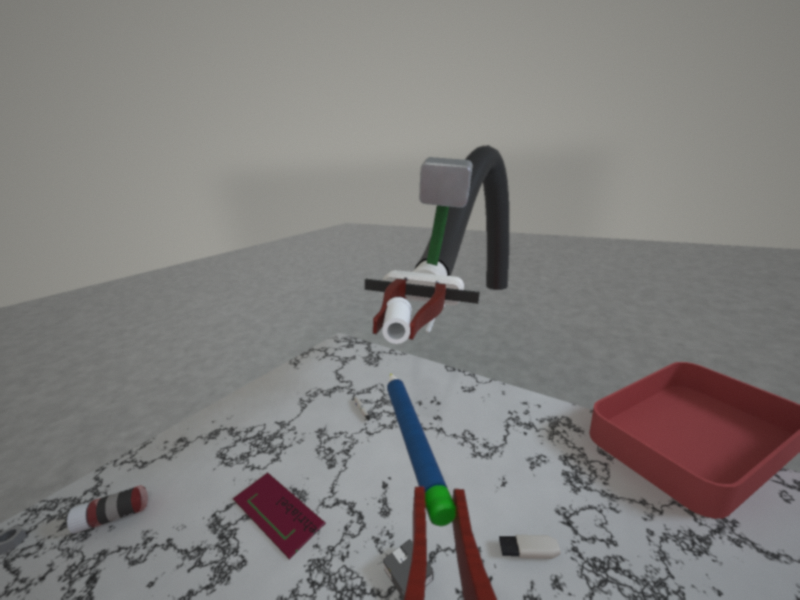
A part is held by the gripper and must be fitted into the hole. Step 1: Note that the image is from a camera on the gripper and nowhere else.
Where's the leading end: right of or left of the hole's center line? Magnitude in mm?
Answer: left, 1 mm
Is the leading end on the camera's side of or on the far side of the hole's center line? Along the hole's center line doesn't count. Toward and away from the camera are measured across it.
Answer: far side
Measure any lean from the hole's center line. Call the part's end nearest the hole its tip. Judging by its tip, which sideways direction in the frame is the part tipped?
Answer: Left
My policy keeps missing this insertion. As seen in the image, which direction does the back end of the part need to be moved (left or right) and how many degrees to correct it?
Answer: Left, 14 degrees
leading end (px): (390, 374)
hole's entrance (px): (396, 331)
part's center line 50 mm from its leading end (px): (410, 427)
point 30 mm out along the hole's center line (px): (394, 348)
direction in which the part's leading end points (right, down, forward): [-0.21, -0.30, 0.93]
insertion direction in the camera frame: [0.02, -0.29, 0.96]
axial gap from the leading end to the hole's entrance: 56 mm
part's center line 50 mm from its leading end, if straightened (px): (385, 427)
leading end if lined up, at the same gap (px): (393, 366)
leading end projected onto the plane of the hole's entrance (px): (394, 337)
